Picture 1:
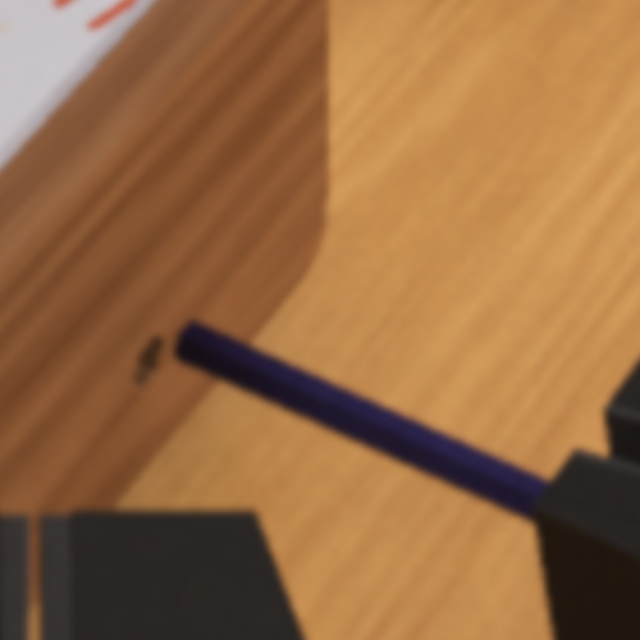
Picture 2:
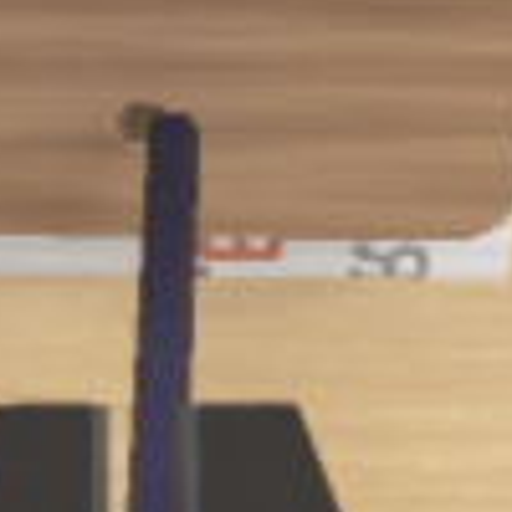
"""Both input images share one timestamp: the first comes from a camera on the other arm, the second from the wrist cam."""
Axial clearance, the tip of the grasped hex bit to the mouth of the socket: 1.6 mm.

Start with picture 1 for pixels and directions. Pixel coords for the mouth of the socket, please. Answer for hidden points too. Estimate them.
(149, 362)
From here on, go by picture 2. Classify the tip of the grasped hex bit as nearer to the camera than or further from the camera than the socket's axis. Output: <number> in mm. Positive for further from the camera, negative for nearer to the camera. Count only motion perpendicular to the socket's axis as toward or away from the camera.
-1.2
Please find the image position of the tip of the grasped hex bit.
(174, 127)
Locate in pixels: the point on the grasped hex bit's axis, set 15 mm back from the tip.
(165, 320)
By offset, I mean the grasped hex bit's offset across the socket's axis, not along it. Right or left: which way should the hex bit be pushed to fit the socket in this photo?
It should be pushed to the left.
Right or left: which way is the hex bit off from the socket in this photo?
It's off to the right.
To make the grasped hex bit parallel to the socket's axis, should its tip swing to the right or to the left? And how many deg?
3° left
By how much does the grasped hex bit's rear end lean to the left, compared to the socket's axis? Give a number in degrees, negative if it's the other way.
3
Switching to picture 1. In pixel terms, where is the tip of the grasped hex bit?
(184, 340)
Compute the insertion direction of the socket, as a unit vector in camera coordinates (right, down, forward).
[-0.85, -0.36, 0.38]
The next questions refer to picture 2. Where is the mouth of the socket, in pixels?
(144, 126)
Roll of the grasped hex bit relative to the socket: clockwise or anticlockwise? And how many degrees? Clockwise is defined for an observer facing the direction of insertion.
Can't tell exactly from this view: somewhere between 4° clockwise and 26° anticlockwise. I'd look again from closer, or from another side.
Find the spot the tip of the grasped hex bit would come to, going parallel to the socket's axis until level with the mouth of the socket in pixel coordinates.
(173, 109)
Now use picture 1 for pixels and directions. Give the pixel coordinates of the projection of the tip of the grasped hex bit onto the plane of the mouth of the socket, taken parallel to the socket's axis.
(162, 331)
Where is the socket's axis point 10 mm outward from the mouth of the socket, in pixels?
(289, 421)
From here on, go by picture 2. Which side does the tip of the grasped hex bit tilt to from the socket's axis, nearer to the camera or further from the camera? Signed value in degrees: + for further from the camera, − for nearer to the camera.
0
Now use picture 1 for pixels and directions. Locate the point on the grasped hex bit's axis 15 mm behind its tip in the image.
(392, 434)
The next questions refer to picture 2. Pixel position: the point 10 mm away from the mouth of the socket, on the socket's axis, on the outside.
(145, 249)
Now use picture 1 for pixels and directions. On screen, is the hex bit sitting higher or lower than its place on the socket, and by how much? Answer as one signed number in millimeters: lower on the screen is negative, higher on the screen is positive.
+2.1 mm
